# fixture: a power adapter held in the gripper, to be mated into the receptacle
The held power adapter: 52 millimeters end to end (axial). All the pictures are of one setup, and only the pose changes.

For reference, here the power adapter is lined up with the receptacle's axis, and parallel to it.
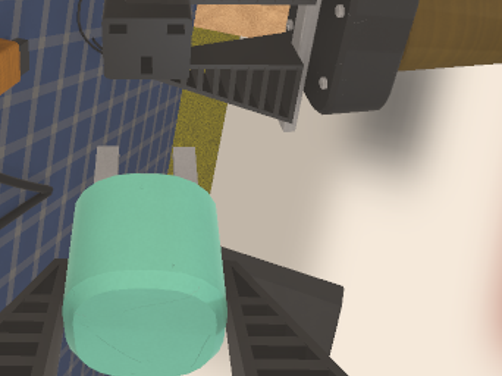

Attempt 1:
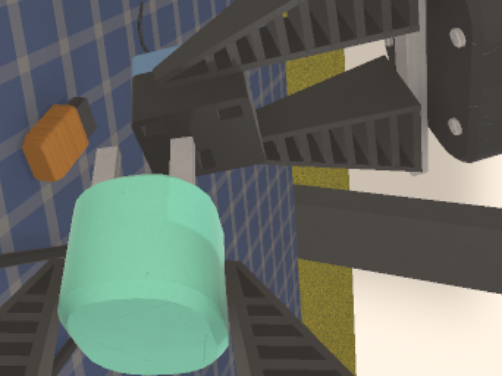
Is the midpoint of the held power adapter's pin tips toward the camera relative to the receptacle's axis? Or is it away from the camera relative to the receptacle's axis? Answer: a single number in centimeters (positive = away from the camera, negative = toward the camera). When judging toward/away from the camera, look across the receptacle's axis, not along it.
0.79
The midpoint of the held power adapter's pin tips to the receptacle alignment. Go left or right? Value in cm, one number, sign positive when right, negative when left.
1.41
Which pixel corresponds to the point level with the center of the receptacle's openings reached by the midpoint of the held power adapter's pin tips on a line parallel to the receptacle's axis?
(153, 163)

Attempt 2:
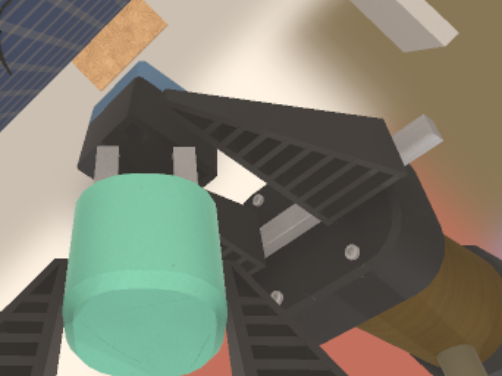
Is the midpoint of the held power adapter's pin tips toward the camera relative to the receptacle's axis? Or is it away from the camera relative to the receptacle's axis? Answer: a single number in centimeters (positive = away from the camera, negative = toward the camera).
0.00
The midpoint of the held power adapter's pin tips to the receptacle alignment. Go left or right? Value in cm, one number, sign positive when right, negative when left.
0.01
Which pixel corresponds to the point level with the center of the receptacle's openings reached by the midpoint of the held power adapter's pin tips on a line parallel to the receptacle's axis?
(146, 170)

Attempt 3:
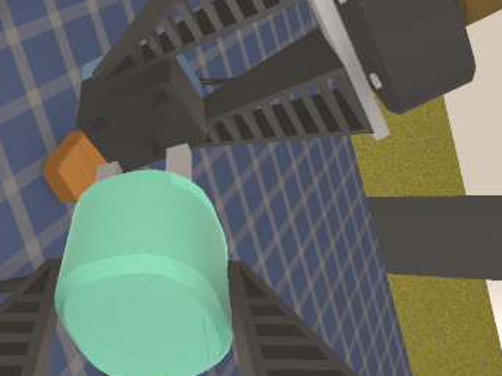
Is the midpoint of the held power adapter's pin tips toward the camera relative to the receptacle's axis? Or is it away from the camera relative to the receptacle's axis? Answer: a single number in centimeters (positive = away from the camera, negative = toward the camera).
0.60
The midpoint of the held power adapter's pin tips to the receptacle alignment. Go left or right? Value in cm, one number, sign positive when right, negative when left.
-0.43
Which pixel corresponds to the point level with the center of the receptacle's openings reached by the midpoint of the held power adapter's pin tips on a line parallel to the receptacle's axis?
(155, 144)

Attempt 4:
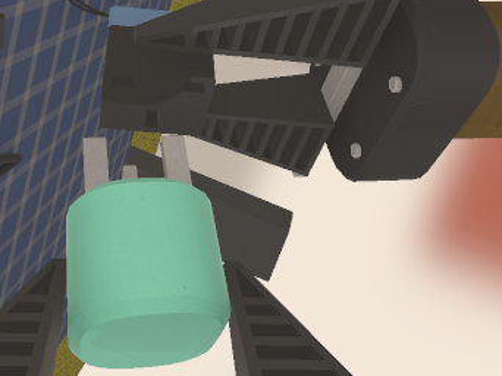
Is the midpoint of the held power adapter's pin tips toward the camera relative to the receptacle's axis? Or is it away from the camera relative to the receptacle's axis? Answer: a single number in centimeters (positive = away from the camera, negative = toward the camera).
0.09
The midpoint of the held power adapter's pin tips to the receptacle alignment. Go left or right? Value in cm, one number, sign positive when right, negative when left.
0.69
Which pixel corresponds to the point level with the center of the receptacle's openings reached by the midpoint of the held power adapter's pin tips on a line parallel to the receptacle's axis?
(133, 105)
